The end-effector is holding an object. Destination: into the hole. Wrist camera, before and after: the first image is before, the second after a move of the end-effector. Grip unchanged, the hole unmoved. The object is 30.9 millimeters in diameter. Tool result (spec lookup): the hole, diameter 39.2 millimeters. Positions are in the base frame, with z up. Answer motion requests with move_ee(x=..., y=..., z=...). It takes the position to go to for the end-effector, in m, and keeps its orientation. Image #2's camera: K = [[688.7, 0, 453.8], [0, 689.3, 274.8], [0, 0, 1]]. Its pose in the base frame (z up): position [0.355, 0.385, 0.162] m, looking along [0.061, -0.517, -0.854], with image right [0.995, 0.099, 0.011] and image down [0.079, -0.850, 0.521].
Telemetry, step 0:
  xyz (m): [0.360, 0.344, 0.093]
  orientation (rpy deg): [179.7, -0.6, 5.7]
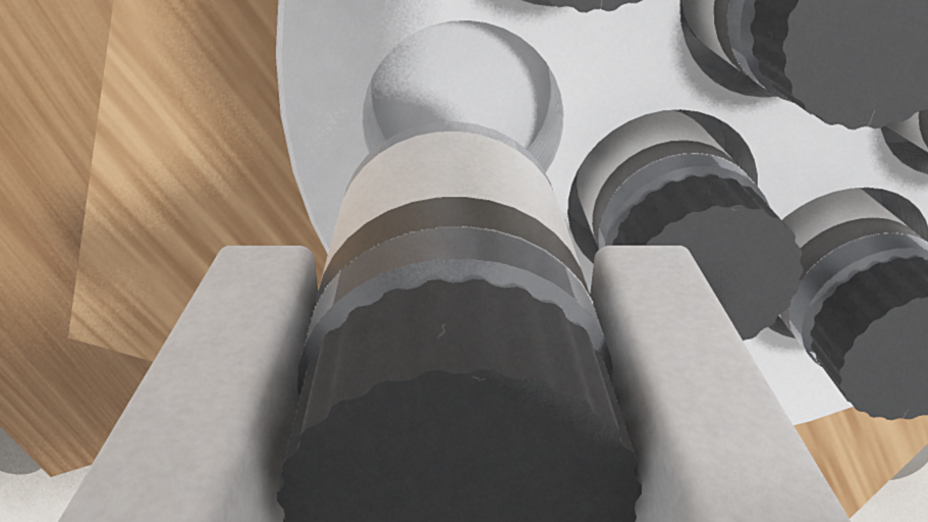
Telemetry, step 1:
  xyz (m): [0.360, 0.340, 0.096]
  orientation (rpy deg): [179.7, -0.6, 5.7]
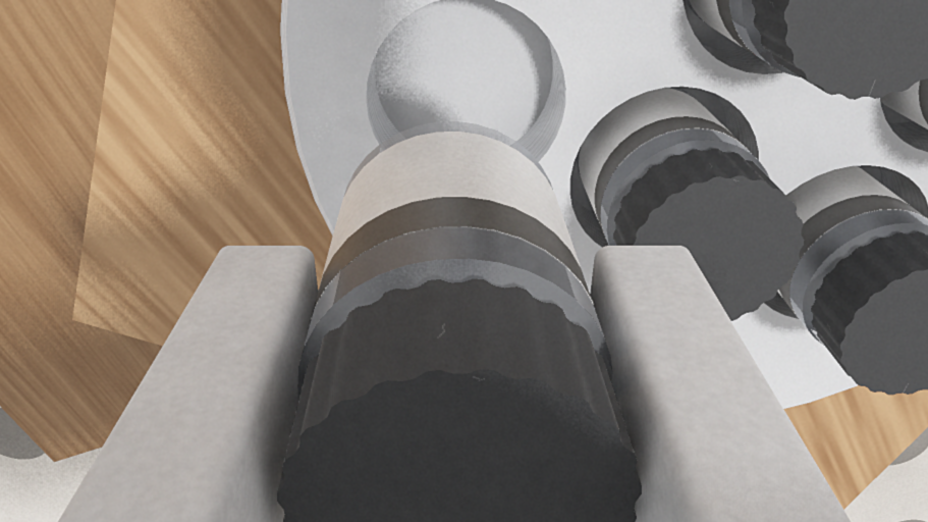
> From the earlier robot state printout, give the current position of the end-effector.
[0.360, 0.340, 0.096]
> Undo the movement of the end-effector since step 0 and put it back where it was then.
move_ee(x=0.360, y=0.344, z=0.093)
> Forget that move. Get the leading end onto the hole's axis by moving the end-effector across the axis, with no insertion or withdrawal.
move_ee(x=0.363, y=0.344, z=0.096)
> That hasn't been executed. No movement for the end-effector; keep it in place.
move_ee(x=0.360, y=0.340, z=0.096)
